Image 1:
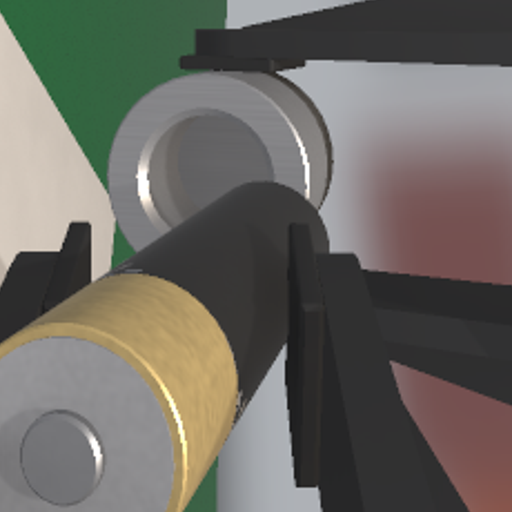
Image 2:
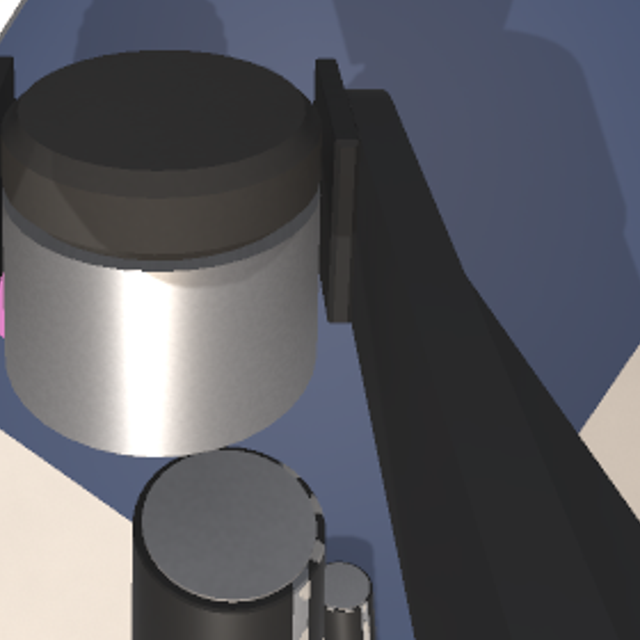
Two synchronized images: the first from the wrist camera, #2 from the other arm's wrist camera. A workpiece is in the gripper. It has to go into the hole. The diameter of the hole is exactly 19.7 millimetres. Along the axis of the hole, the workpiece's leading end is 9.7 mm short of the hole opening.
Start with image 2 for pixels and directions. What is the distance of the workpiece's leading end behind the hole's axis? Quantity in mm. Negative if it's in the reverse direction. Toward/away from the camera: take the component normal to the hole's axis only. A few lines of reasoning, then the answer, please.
Image 2: leading end at (228, 518), hole at (161, 339)
Image 1: leading end at (265, 246), hole at (204, 180)
Let g be the gap along the axis, d the offset away from image 2's camera, and s the offset to the right in image 2
s ≈ 6.8 mm
In image 2 it looks 14.9 mm out along the axis: 0.81 g - 0.58 d + 0.02 s = 14.9
In image 1 it looks -2.8 mm out along the axis: 0.32 g + 0.8 d + 0.51 s = -2.8
Solving: g = 9.8 mm, d = -11.8 mm
So: -11.8
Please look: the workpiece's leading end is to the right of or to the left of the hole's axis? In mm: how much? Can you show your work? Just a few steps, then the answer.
Leading end at (228, 518), hole at (161, 339)
Gap along the axis ≈ 9.7 mm
Pushed straight in, it lands at (230, 424)
Its miss has a component of 68.6 px to the right
Scale that way ≈ 10.04 px/mm
Offset = 68.6 / 10.04 = 6.8 mm
So: 6.8 mm right
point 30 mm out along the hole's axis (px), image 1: (136, 221)
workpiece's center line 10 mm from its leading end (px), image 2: (227, 611)
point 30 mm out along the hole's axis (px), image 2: (161, 593)
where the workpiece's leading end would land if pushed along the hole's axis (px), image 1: (279, 231)
